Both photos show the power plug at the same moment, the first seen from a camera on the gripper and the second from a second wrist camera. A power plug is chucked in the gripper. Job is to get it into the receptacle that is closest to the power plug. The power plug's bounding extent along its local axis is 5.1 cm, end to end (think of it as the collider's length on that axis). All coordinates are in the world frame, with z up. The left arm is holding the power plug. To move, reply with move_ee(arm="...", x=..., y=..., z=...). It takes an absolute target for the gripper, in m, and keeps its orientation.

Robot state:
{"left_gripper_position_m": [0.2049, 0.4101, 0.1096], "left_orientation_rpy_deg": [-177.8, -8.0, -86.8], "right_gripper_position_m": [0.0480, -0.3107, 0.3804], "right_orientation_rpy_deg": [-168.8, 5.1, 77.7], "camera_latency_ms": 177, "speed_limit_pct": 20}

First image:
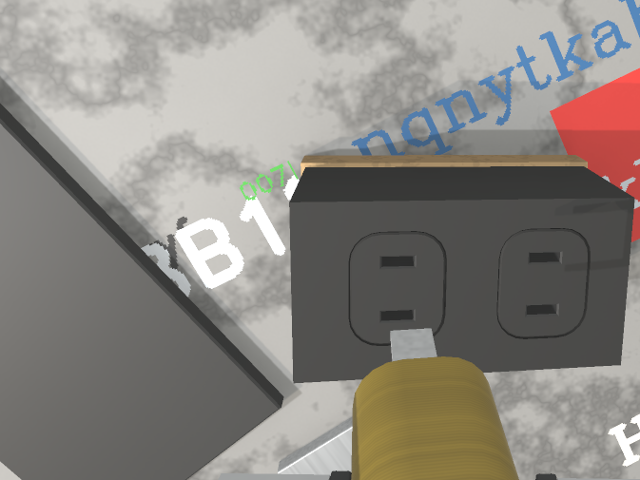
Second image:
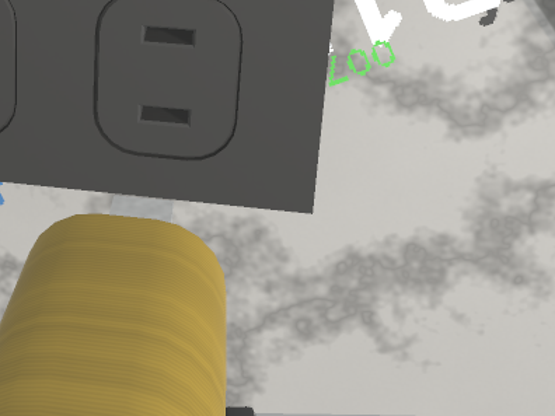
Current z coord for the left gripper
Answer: 0.1096 m

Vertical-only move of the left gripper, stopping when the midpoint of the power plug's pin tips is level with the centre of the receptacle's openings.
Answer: move_ee(arm="left", x=0.2049, y=0.4101, z=0.0724)
